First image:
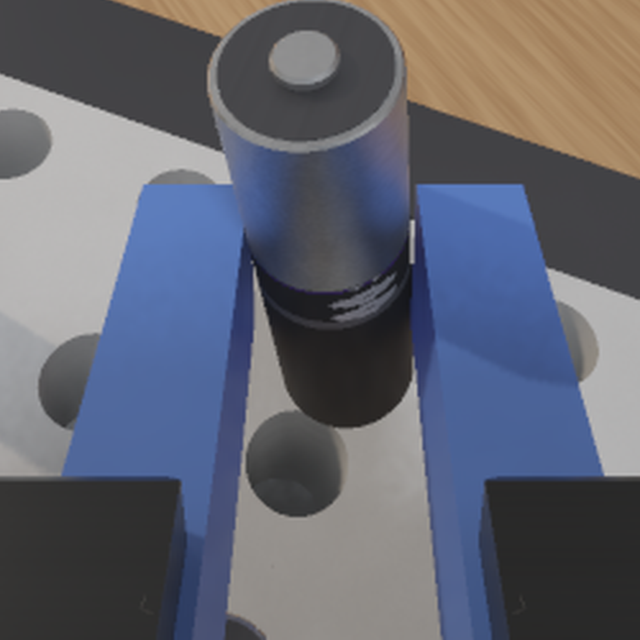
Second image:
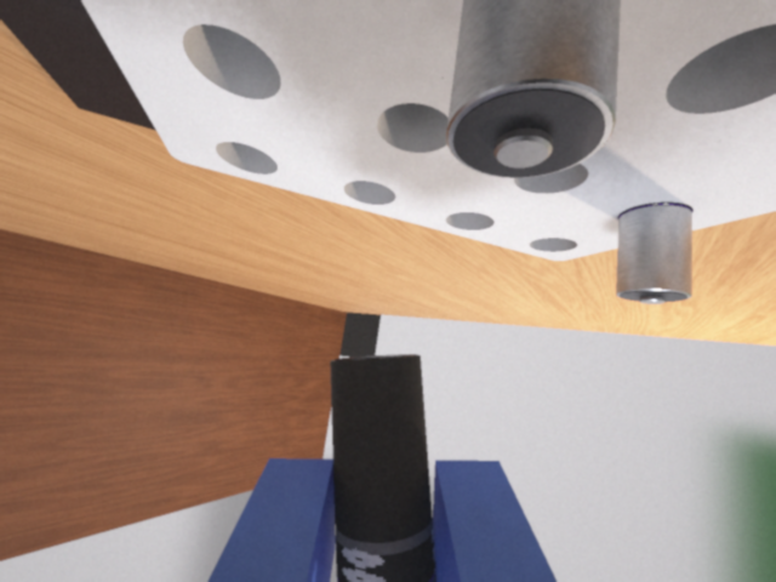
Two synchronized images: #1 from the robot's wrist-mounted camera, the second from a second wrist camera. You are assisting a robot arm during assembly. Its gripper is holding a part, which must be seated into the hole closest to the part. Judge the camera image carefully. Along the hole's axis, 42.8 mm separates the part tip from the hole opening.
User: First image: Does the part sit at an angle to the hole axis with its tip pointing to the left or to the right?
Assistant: Right
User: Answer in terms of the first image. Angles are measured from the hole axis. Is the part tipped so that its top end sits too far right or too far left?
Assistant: left
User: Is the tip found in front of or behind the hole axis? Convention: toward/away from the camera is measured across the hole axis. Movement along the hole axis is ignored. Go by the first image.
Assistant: In front
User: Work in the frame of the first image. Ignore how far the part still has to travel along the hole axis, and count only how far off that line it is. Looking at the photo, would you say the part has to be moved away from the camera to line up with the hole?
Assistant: Yes
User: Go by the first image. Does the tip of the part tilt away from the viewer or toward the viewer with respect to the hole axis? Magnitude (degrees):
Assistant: Away, 3.7°
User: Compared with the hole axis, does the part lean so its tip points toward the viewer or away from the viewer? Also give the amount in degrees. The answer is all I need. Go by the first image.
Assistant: Away, 3.7°
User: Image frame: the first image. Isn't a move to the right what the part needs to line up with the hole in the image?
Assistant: No
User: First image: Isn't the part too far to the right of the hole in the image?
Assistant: Yes
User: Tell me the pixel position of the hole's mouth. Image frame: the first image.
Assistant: (297, 461)
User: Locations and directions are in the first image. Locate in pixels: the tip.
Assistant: (347, 363)
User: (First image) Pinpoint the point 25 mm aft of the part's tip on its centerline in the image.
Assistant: (331, 245)
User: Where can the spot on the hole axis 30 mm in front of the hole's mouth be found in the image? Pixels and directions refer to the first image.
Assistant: (323, 373)
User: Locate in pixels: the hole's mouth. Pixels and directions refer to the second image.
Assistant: (415, 130)
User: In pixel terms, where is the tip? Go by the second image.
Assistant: (375, 356)
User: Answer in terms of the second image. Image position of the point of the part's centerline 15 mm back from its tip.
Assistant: (380, 456)
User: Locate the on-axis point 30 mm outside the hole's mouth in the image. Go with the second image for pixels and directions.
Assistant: (393, 283)
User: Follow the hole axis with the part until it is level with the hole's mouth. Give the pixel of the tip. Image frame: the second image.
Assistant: (410, 114)
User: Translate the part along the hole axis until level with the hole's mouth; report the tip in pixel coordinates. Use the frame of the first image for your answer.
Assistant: (304, 494)
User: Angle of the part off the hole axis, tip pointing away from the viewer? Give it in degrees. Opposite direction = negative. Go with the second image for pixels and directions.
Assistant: +0.5
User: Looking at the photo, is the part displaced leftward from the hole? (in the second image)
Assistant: Yes
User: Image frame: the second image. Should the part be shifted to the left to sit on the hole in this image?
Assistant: No
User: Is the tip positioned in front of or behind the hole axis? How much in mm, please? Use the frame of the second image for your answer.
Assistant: In front, 4.3 mm
